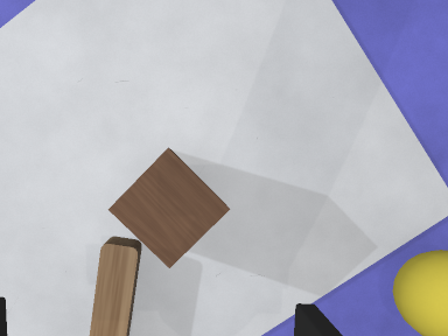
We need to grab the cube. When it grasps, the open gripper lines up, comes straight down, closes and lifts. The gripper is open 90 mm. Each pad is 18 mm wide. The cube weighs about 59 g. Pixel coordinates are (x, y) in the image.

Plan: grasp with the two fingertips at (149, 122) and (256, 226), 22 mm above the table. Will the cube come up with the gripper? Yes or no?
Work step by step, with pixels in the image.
Way in: clear.
The fingers overlap it by 24 mm from their tips.
Width at the pads: 46 mm
Once gripped, the pads press on it head-on.
Weight: about 59 g
Center of mass: (170, 203), 22 mm horizontally from the middle of where it's gripped
The pads can hold that.
Answer: Yes
